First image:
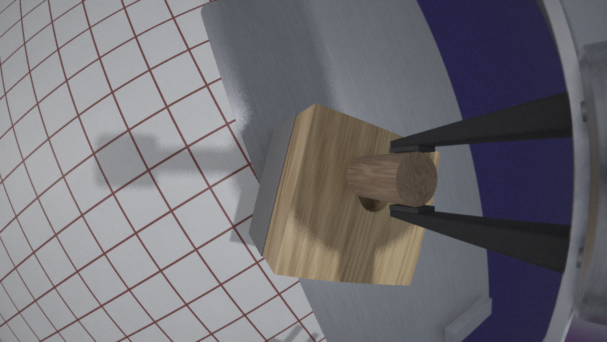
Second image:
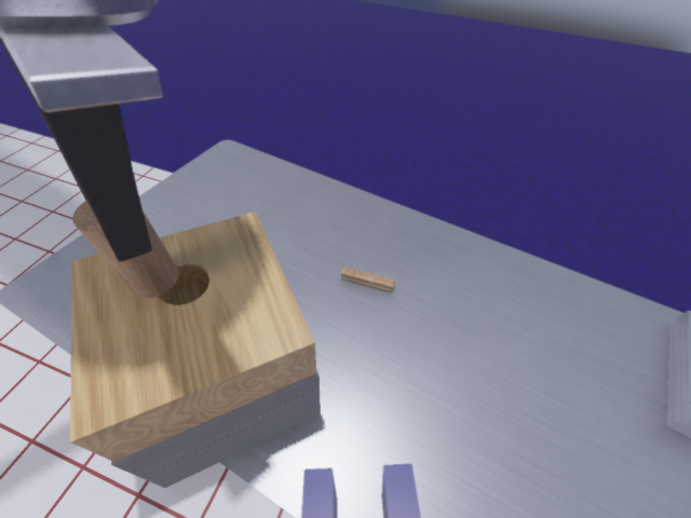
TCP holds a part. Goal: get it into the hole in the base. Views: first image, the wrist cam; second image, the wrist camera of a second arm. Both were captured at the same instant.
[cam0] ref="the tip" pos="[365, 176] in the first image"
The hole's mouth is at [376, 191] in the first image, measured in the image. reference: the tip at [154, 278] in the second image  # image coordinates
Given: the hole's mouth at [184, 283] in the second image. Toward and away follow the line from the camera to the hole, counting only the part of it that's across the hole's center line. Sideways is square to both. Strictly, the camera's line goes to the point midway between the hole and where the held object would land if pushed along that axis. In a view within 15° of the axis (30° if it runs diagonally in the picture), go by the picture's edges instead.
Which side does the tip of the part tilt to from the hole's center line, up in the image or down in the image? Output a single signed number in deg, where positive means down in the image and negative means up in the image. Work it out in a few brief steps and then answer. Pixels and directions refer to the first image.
Tip at [365, 176]
30 mm back along its center line: [394, 178]
If it were straight, that would be at [396, 178]
The difference has a component of 0.4 px down in the image
At about 2.06 px/mm, that's 0.4 / 2.06 = 0.2 mm
Its back end leans asin(0.2 / 30) = 0° that way
Answer: 0
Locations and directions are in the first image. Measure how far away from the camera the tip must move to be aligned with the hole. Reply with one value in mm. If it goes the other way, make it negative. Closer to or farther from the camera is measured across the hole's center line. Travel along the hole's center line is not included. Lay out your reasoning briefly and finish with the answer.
The first image: tip at [365, 176], hole at [376, 191]
The second image: tip at [154, 278], hole at [184, 283]
Let g be the gap along the axis, d the offset away from the first image's camera, and s the offset downward in the first image
s ≈ -8.4 mm
In the first image it looks -7.9 mm out along the axis: 0.56 g + 0.83 d + 0.04 s = -7.9
In the second image it looks -11.3 mm across the axis (right is positive): 1.0 d - 0.02 s = -11.3
Solving: g = 3.5 mm, d = -11.5 mm
Answer: 11.5
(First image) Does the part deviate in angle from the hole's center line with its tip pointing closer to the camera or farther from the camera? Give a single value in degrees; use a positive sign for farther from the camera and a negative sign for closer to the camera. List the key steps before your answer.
Tip at [365, 176]
30 mm back along its center line: [394, 178]
If it were straight, that would be at [396, 178]
The difference has a component of 2.1 px closer to the camera
At about 1.59 px/mm, that's 2.1 / 1.59 = 1.3 mm
Its back end leans asin(1.3 / 30) = 2° that way, so its tip points farther from the camera
Answer: 2
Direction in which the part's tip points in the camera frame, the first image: [-0.27, -0.01, 0.96]
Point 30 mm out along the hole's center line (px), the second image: [164, 244]
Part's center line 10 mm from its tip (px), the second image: [145, 266]
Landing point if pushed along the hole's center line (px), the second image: [156, 282]
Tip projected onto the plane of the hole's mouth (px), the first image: [362, 176]
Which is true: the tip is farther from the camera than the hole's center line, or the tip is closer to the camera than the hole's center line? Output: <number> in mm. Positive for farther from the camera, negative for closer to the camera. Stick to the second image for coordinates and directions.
9.1
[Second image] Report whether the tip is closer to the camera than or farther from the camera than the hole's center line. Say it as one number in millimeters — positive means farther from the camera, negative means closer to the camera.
9.1
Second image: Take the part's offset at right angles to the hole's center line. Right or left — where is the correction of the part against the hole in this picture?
Right
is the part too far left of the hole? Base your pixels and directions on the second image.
yes
